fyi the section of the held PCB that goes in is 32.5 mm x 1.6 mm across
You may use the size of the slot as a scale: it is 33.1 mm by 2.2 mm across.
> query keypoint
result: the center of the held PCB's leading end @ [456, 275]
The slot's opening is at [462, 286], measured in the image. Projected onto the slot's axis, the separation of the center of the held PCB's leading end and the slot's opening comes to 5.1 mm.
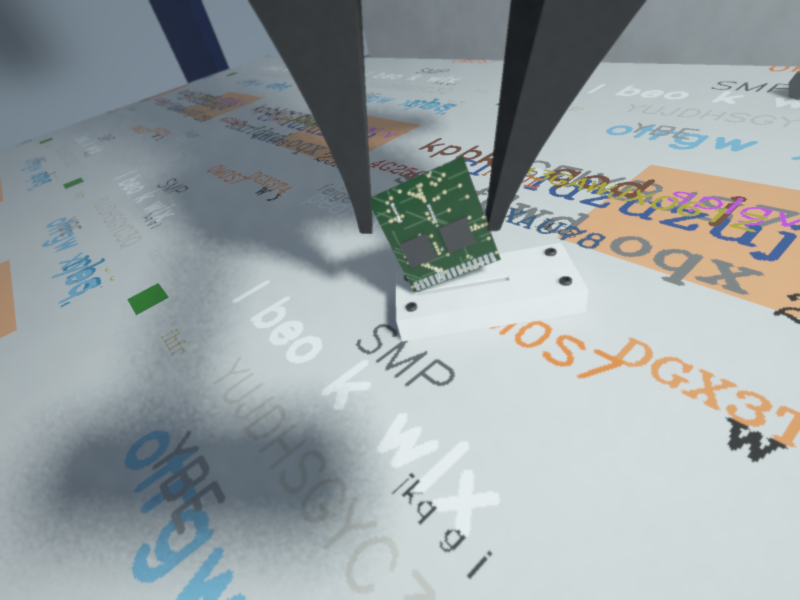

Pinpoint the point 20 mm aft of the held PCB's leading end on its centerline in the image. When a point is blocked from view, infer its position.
[435, 226]
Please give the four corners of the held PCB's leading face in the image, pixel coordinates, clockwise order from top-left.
[414, 290], [500, 257], [501, 260], [414, 293]
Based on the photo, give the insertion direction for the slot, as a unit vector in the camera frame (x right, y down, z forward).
[0.20, 0.74, 0.64]
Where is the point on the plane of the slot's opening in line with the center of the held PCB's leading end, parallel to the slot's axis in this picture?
[458, 287]
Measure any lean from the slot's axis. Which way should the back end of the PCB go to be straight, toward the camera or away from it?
Toward the camera, by 8°.
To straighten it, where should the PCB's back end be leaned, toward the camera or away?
It should be leaned toward the camera.
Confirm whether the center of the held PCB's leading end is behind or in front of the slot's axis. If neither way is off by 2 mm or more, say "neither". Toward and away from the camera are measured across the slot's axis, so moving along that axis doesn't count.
neither
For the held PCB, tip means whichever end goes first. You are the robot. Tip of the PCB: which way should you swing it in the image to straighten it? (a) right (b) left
b
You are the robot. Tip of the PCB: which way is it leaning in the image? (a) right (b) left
a
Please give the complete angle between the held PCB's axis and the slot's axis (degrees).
16
